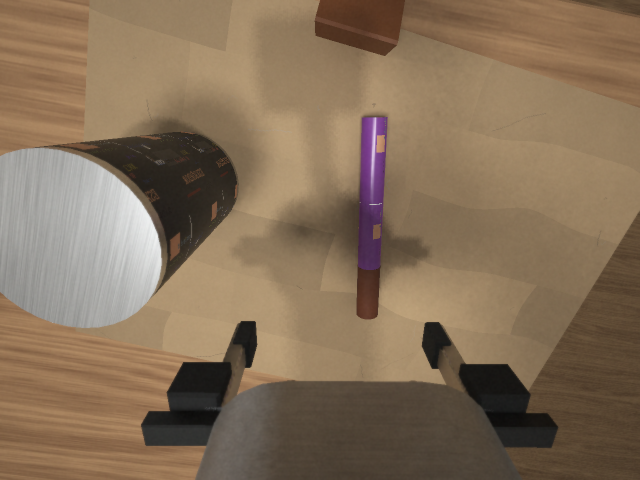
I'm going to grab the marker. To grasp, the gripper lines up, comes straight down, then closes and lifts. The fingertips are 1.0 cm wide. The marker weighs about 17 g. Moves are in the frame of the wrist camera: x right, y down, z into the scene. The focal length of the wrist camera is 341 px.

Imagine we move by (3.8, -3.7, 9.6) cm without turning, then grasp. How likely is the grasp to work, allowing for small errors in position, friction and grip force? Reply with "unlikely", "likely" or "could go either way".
likely

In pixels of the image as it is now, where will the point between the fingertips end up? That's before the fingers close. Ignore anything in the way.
(385, 246)

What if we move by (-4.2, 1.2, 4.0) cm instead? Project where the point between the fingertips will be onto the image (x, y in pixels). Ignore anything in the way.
(259, 335)

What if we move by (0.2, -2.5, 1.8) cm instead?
(342, 272)
